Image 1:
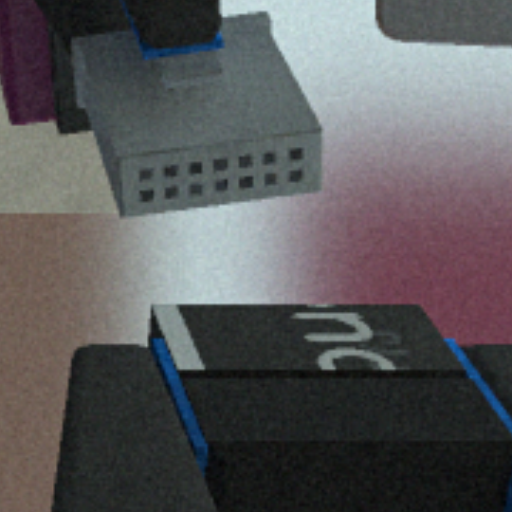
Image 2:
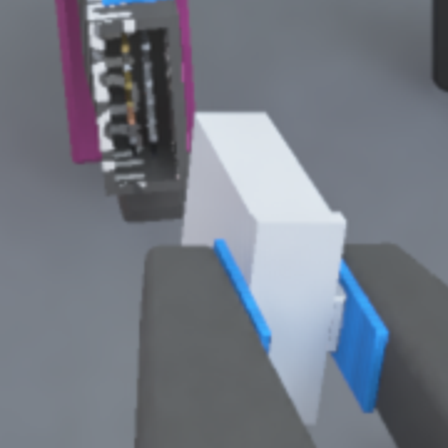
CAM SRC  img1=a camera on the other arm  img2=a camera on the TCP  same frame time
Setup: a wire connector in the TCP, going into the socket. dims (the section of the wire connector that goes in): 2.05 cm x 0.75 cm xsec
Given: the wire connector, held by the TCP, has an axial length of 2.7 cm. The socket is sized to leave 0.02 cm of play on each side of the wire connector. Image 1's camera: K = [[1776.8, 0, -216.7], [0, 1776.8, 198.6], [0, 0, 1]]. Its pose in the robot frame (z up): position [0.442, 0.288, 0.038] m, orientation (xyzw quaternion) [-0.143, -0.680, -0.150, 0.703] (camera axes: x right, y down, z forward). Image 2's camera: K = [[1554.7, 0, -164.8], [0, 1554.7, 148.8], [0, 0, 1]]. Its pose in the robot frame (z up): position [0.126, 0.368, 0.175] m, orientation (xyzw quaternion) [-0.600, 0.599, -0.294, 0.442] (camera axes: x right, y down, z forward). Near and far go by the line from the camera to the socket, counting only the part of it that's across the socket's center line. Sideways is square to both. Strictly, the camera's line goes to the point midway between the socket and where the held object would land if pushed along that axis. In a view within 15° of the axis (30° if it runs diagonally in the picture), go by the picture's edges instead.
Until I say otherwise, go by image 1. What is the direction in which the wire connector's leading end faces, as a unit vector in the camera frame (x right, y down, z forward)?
[0.01, 0.52, -0.85]

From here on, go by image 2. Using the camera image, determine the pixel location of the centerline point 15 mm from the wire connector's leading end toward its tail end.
[255, 265]

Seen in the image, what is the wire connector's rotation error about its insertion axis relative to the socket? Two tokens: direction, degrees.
clockwise 9

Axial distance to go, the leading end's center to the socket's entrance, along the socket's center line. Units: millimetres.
25.5 mm

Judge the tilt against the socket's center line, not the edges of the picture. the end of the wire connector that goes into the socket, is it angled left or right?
left

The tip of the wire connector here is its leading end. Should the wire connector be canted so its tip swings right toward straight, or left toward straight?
Right

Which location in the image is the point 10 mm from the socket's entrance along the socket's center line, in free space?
[146, 142]

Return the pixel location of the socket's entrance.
[141, 108]

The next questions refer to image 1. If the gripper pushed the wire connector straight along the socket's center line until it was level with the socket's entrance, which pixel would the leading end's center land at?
[286, 289]

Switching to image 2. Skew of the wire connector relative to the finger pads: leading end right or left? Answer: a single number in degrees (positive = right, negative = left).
0

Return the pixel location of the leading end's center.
[219, 198]

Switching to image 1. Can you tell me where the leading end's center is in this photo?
[220, 175]

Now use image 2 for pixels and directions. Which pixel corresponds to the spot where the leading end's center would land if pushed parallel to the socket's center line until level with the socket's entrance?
[198, 103]

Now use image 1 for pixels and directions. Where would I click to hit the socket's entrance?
[278, 358]

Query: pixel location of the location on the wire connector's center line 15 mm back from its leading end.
[190, 105]

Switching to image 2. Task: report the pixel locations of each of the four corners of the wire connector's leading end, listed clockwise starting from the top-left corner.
[194, 112], [264, 111], [244, 279], [177, 280]

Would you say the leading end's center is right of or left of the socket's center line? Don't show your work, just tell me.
Right

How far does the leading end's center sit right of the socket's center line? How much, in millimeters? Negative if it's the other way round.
6.9

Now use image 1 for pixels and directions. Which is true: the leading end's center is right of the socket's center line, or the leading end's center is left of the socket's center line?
Right

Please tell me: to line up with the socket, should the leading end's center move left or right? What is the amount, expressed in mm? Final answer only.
3.4 mm left
